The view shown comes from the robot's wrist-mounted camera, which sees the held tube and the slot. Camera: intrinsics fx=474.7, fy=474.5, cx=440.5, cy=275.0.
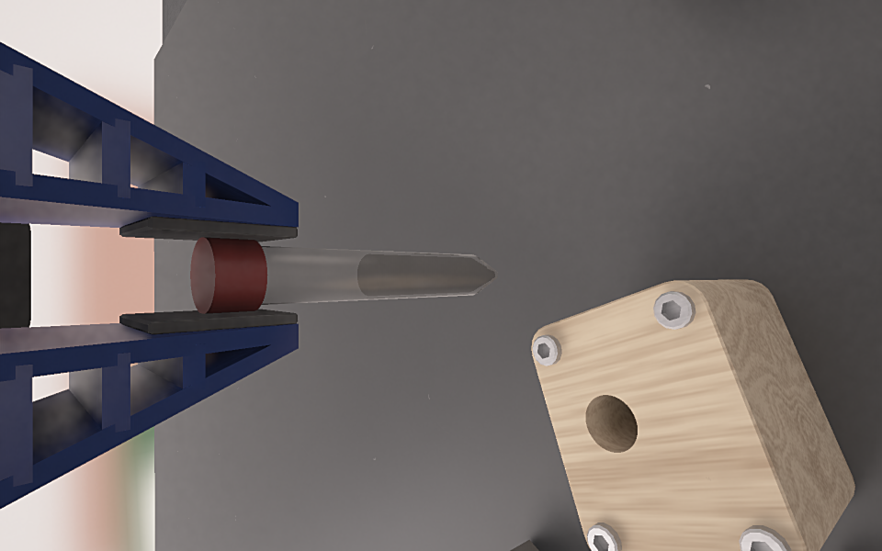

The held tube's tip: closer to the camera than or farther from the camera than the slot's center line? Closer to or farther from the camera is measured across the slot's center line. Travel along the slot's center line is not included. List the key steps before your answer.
Tip at [494, 274], slot at [610, 423]
Gap along the axis ≈ 2.9 mm
Pushed straight in, it lands at [502, 274]
Its miss has a component of 78.6 px farther from the camera
Scale that way ≈ 3.58 px/mm
Offset = 78.6 / 3.58 = 22.0 mm
Answer: farther
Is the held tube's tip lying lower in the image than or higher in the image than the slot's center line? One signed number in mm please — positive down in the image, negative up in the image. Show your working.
Tip at [494, 274], slot at [610, 423]
Gap along the axis ≈ 2.9 mm
Pushed straight in, it lands at [502, 274]
Its miss has a component of 161.6 px up in the image
Scale that way ≈ 4.44 px/mm
Offset = 161.6 / 4.44 = 36.4 mm
Answer: -36.4
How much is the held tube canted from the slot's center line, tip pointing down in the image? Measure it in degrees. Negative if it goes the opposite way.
-1
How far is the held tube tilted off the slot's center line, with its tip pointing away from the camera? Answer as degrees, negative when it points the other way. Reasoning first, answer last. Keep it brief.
Tip at [494, 274]
50 mm back along its center line: [309, 275]
If it were straight, that would be at [303, 274]
The difference has a component of 6.0 px closer to the camera
At about 2.74 px/mm, that's 6.0 / 2.74 = 2.2 mm
Its tail end leans asin(2.2 / 50) = 3° that way, so its tip points farther from the camera
Answer: 3
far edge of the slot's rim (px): [586, 423]
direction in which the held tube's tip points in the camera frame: [0.73, 0.00, 0.69]
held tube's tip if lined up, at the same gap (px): [603, 426]
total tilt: 3°
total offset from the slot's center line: 42.5 mm
